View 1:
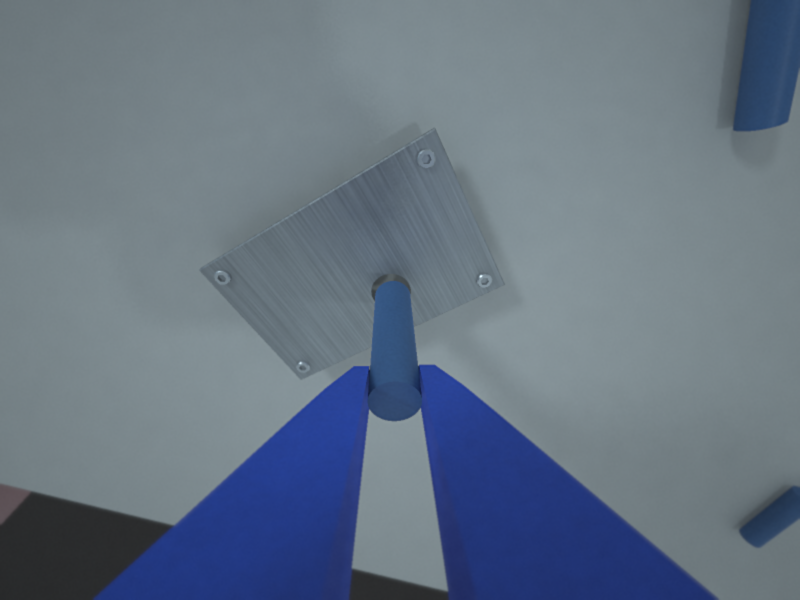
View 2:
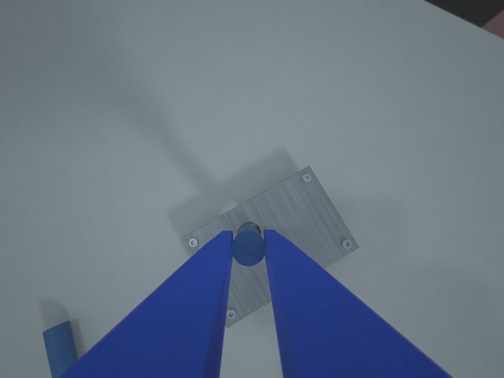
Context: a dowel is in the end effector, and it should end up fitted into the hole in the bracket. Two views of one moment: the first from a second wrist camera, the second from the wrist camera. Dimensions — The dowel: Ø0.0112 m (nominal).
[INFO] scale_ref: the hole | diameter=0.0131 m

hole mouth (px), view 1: (391, 291)
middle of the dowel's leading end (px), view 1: (392, 296)
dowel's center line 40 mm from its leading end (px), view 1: (394, 385)
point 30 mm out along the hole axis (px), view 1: (391, 347)
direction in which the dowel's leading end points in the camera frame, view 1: [-0.03, -0.49, 0.87]
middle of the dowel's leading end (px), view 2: (248, 235)
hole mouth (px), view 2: (249, 233)
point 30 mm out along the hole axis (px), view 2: (249, 239)
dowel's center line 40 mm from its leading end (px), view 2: (248, 246)
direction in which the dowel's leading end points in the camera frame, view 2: [-0.02, 0.12, 0.99]
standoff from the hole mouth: 4.6 mm
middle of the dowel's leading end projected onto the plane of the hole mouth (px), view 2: (248, 235)
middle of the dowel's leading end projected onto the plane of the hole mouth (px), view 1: (392, 289)

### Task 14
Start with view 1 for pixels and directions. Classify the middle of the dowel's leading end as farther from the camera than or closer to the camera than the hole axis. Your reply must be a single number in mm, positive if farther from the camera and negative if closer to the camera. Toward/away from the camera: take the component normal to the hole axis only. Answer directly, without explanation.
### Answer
-0.7

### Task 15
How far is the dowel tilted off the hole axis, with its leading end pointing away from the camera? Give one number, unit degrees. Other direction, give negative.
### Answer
0.1

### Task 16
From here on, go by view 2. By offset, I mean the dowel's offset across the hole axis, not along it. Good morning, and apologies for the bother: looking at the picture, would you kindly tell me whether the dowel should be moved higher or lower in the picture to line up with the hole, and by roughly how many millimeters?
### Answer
Higher, by 0.7 mm

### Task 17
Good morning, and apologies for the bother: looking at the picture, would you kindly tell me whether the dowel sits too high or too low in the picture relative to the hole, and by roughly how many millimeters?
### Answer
Too low, by 0.7 mm

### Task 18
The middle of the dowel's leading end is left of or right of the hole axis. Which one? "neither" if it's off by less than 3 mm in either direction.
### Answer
neither
